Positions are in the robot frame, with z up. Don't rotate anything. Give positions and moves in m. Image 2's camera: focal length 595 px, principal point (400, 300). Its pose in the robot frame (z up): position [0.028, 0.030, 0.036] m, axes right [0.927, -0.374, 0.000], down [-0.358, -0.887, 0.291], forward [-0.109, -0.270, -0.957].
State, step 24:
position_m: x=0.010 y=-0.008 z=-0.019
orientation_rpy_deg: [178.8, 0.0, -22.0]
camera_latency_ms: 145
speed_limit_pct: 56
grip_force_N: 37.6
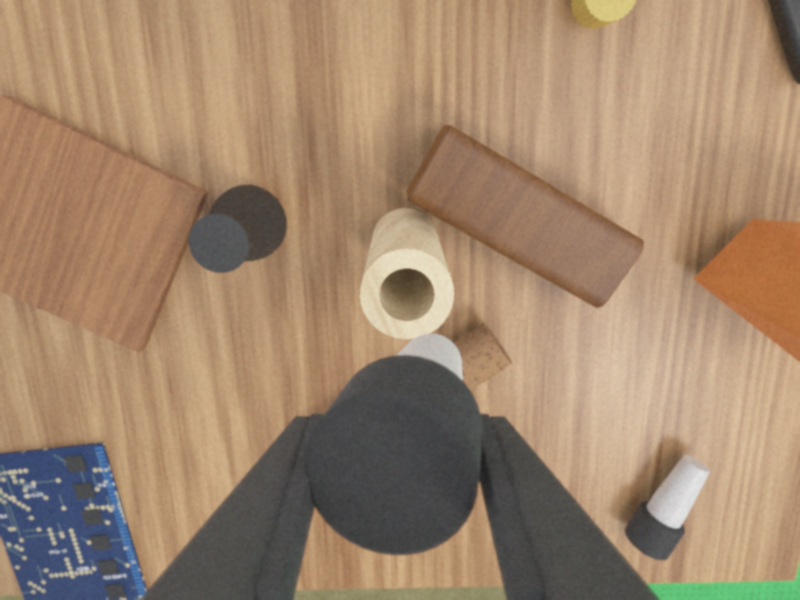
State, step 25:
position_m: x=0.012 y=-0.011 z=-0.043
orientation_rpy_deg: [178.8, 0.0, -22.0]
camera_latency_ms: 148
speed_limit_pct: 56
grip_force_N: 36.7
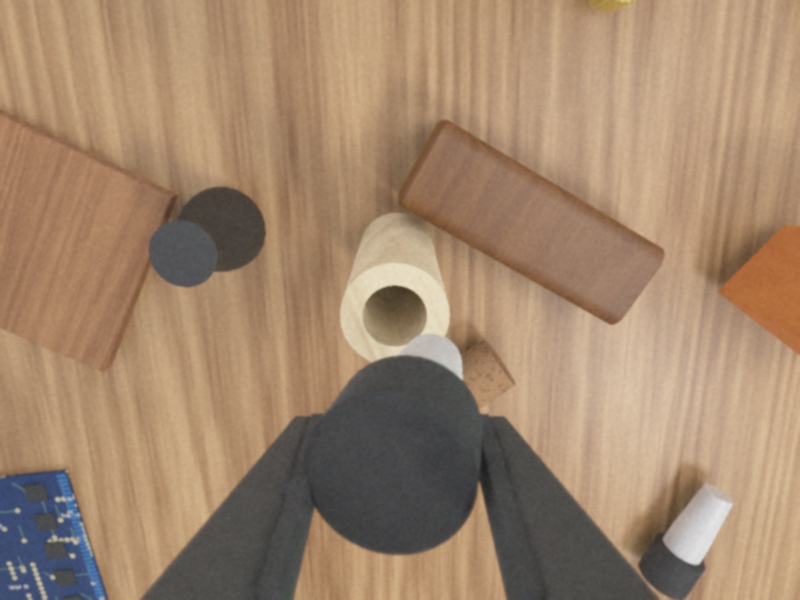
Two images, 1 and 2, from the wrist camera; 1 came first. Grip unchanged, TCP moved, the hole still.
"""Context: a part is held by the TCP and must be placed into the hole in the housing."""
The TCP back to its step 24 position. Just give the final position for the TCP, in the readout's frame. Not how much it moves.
x=0.010 y=-0.008 z=-0.019
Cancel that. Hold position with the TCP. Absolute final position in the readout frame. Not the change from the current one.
x=0.012 y=-0.011 z=-0.043
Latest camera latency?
148 ms
